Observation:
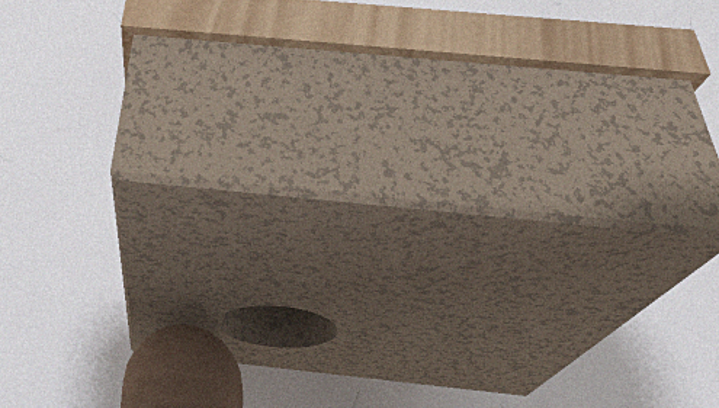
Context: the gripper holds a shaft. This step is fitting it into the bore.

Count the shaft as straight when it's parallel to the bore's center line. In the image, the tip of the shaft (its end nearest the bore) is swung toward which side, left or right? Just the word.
left
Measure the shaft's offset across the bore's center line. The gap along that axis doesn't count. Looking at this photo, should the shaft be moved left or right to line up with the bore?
It should be moved right.
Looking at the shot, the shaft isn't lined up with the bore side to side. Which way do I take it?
Right
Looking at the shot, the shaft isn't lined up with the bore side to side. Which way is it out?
Left
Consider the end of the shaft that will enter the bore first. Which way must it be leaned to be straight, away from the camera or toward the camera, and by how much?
Away from the camera, 3°
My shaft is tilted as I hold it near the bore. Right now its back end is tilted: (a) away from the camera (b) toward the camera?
a
